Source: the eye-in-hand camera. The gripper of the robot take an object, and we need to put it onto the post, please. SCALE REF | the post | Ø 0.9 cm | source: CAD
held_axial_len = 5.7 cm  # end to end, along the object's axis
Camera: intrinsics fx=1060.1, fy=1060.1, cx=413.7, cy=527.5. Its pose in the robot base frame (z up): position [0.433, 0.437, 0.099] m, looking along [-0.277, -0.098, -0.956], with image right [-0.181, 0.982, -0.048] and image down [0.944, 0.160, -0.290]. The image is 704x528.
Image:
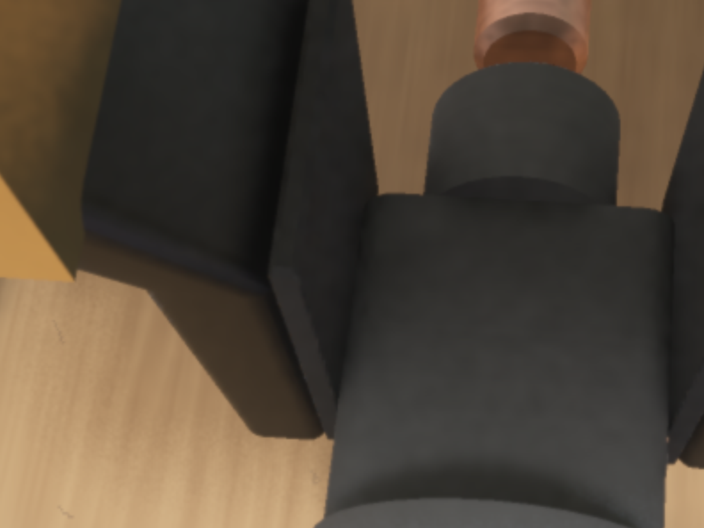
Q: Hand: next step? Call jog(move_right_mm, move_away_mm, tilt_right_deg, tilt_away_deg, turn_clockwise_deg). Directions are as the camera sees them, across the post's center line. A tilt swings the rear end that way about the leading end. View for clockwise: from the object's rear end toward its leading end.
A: jog(0.0, -0.1, 0, 0, 0)
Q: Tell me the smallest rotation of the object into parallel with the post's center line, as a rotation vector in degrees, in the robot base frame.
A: [0, 0, 0]
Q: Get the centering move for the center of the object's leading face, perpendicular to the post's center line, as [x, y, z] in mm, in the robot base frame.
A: [0.0, 0.0, 0.1]
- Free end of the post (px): (529, 64)
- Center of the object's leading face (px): (525, 125)
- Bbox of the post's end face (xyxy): [483, 30, 576, 96]
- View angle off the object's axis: 52°
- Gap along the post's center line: 5.6 mm
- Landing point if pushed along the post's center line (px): (530, 65)
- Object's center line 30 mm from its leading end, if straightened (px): (496, 493)
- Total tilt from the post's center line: 0°
